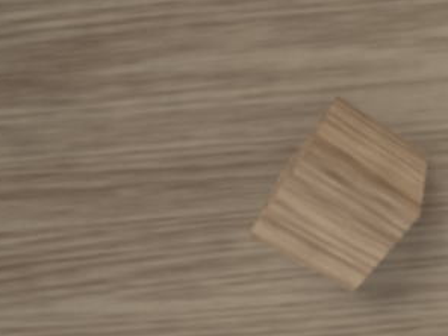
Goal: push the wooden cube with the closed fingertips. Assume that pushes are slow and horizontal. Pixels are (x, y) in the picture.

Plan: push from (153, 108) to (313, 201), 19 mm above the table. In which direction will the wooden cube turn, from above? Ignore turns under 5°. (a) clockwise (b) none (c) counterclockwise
c
